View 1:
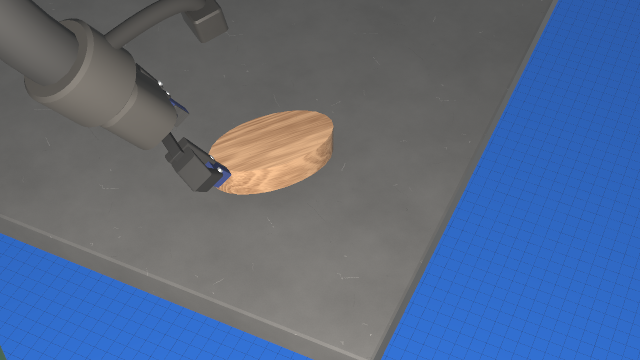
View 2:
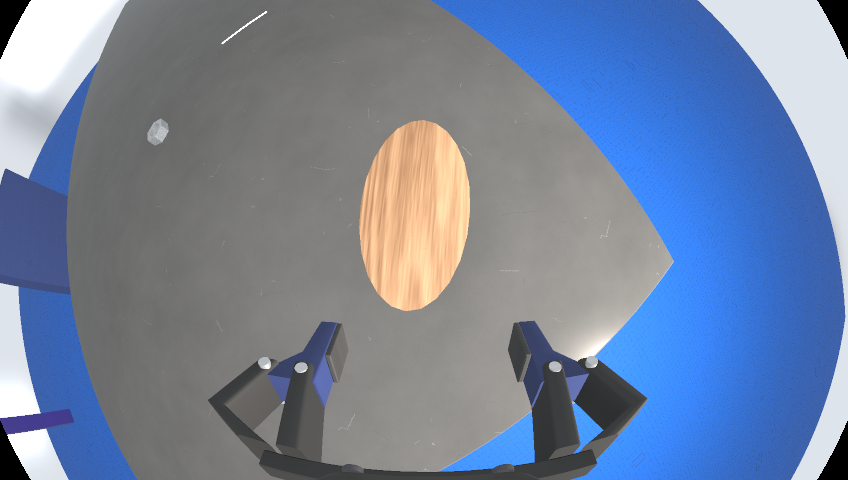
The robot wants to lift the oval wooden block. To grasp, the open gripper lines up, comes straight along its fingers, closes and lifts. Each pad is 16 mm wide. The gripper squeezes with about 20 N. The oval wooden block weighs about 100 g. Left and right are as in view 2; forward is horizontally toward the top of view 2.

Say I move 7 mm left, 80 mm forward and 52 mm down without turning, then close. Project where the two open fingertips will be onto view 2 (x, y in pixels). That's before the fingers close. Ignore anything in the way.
(362, 199) and (471, 198)

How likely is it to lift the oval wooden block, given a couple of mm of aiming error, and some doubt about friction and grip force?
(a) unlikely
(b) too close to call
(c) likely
c

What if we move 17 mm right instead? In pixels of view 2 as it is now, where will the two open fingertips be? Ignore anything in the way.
(383, 338) and (545, 333)

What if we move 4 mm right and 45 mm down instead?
(374, 327) and (495, 326)

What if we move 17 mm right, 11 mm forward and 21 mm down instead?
(391, 310) and (529, 307)

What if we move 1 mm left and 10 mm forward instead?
(344, 312) and (508, 312)

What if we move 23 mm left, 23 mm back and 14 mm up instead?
(286, 390) and (461, 401)

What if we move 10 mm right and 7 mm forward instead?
(368, 322) and (531, 319)

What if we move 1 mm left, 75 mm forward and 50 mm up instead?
(313, 108) and (534, 106)
